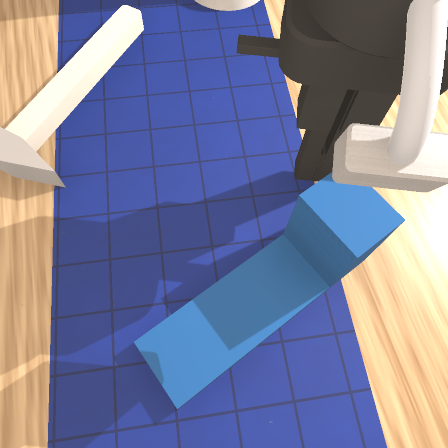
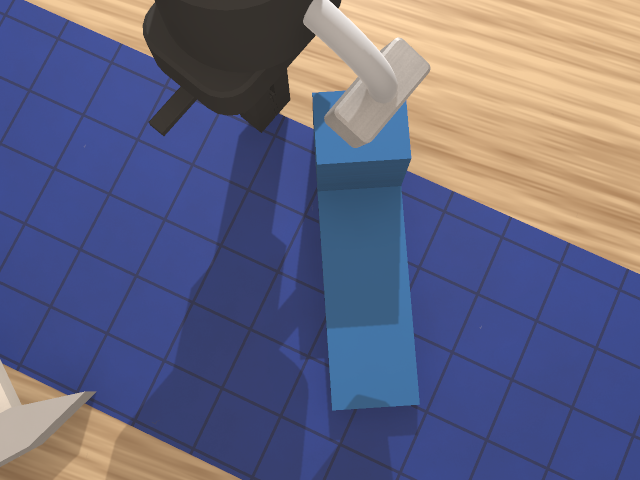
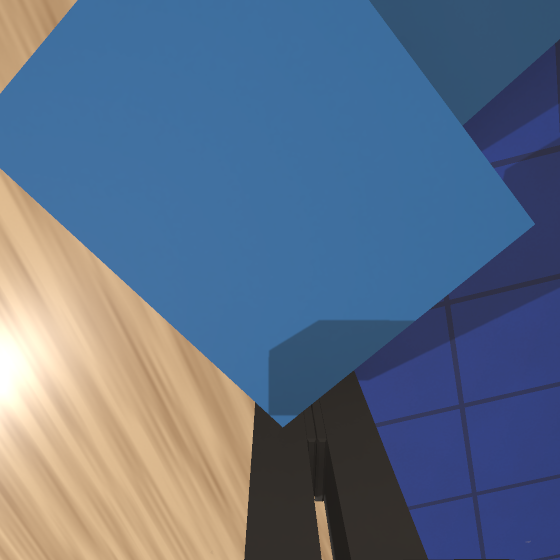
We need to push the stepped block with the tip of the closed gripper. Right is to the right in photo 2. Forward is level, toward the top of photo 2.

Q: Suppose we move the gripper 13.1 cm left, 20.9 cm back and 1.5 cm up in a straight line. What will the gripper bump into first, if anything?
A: The hammer
